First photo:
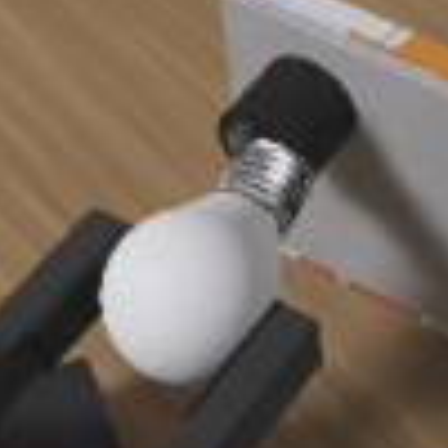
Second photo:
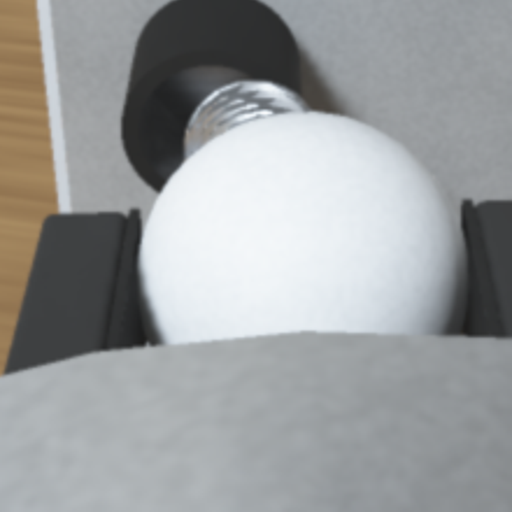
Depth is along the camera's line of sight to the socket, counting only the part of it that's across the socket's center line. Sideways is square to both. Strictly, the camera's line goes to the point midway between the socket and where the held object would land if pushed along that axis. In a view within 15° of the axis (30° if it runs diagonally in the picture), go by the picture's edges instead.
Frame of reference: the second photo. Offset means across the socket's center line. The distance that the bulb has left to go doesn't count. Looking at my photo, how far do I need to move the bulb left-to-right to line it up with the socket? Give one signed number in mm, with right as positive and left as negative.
-4.0 mm

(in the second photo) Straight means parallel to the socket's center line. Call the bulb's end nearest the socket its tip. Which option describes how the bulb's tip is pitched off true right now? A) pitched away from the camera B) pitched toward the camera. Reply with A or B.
A

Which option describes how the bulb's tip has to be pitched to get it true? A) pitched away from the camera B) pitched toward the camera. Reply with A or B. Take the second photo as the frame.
B

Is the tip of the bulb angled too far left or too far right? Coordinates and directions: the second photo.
Too far left

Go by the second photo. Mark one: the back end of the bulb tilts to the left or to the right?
right

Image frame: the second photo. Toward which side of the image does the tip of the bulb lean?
Left
